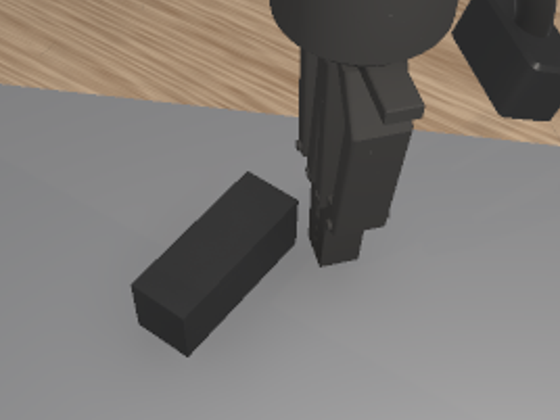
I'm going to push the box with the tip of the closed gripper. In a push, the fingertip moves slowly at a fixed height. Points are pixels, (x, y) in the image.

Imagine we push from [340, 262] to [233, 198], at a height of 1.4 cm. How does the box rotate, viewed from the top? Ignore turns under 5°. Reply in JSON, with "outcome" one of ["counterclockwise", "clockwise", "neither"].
{"outcome": "counterclockwise"}
